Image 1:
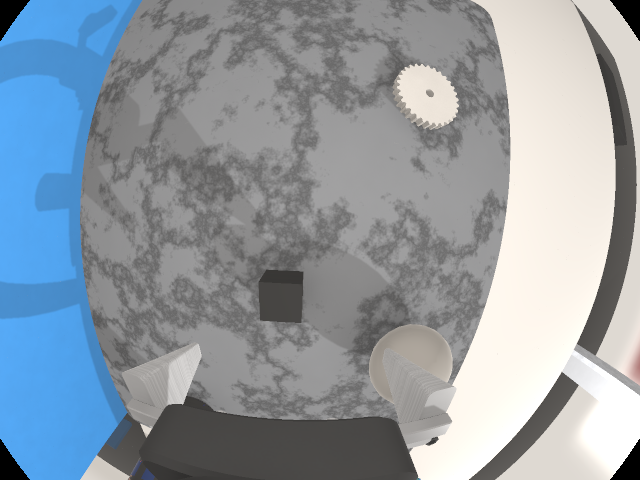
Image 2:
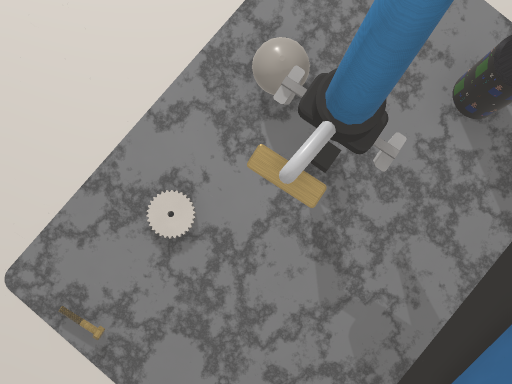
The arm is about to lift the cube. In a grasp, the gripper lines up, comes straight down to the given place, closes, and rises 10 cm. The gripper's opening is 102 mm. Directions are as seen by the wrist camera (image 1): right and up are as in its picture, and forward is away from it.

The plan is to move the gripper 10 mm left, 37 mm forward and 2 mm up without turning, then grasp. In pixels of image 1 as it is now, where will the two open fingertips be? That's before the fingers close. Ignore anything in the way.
(210, 324) and (355, 329)

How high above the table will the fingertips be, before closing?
15 mm

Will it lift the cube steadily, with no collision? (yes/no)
no
